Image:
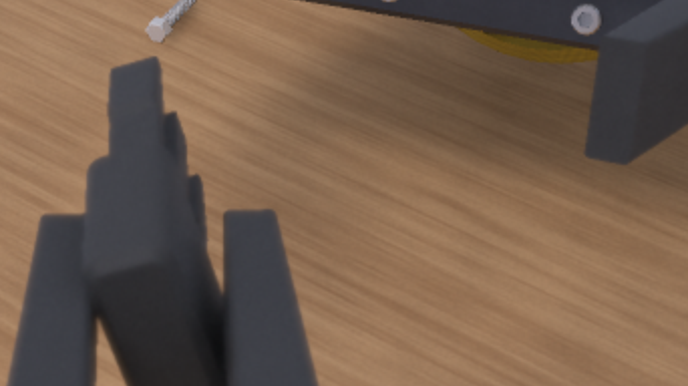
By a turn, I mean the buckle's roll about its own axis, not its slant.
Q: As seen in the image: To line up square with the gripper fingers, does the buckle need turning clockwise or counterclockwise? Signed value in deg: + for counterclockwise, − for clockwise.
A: -16
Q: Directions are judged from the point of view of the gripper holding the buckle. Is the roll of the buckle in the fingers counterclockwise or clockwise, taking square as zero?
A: Counterclockwise
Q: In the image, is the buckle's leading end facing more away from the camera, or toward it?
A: Away
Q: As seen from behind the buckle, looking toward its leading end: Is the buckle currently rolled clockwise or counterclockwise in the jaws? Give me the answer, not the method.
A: Counterclockwise
